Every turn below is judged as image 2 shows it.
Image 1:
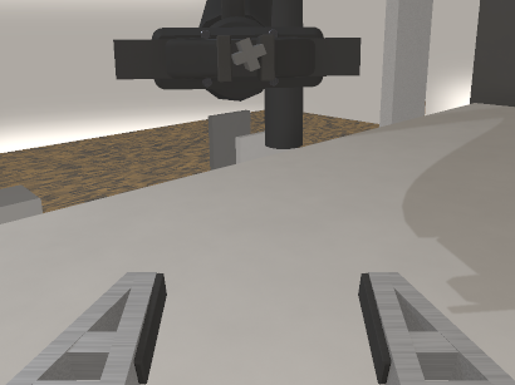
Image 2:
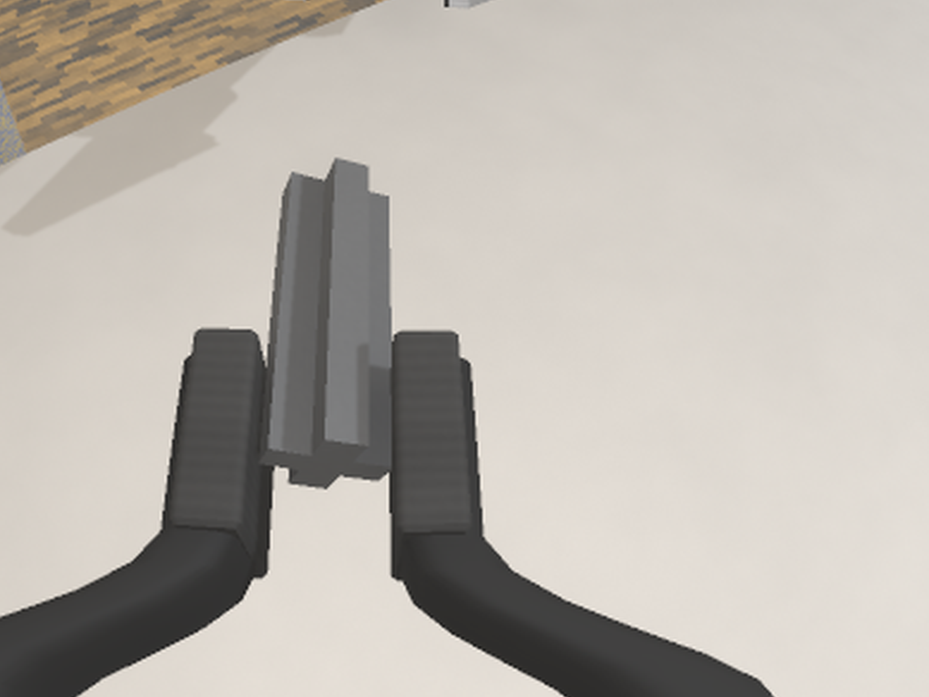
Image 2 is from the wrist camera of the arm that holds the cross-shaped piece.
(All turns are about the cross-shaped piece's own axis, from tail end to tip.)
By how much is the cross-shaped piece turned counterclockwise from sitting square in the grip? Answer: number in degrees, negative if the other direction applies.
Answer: -20
